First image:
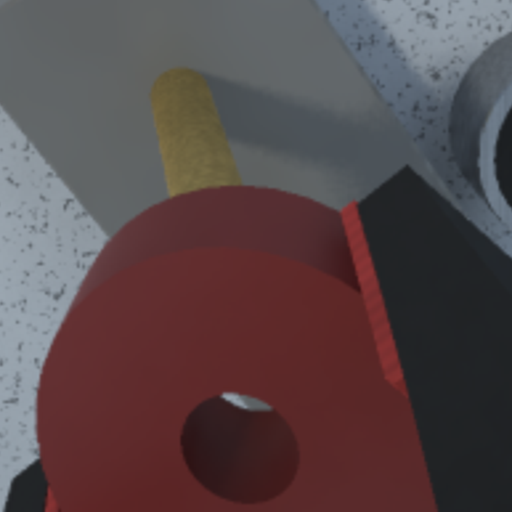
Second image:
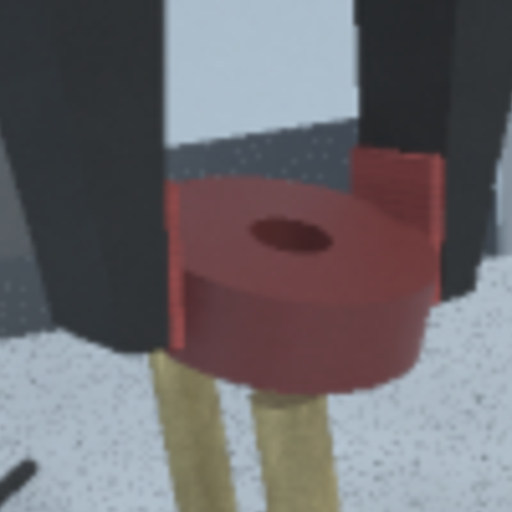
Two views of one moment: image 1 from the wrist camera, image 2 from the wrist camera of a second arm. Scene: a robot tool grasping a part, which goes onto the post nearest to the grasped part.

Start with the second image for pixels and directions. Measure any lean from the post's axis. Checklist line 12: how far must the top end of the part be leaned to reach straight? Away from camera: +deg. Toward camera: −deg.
7°
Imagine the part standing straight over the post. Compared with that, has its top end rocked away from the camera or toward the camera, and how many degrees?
Toward the camera, 7 degrees.
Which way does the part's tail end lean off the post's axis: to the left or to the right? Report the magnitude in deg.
right, 16°
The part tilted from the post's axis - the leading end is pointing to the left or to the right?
left
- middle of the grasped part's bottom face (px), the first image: x=253, y=362
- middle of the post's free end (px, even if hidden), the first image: x=236, y=300
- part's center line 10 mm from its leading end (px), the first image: x=242, y=428
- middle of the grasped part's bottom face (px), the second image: x=276, y=322
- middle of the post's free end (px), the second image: x=287, y=392
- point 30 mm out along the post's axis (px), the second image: x=256, y=180
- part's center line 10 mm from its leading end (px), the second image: x=287, y=255
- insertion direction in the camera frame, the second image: [0.11, 0.89, 0.44]
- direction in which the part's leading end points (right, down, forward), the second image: [-0.18, 0.84, 0.51]
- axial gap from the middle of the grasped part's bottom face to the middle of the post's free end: 1.0 cm
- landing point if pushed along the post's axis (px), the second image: x=286, y=392
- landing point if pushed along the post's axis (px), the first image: x=237, y=301
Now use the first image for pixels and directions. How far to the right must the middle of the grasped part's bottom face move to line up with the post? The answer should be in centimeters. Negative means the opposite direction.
0.0
